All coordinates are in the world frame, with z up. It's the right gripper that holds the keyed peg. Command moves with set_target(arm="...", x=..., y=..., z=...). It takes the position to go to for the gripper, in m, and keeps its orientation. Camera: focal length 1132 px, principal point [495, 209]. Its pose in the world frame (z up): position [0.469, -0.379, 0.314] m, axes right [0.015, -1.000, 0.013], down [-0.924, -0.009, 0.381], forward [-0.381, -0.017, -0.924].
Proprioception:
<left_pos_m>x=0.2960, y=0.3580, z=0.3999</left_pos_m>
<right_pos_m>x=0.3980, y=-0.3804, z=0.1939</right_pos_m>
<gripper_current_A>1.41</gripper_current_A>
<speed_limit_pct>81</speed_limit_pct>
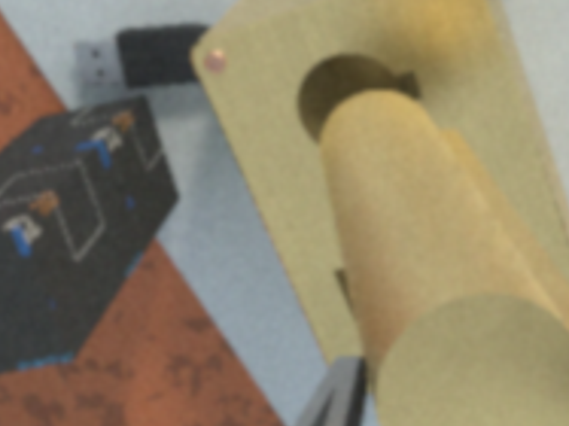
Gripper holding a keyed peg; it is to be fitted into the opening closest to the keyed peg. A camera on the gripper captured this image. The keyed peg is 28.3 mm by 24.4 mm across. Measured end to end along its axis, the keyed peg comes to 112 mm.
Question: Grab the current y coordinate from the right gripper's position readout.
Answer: -0.3804 m

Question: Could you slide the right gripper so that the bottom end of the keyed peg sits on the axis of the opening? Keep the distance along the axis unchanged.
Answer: set_target(arm="right", x=0.3977, y=-0.3714, z=0.1939)

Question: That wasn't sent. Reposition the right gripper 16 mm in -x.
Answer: set_target(arm="right", x=0.3820, y=-0.3804, z=0.1939)
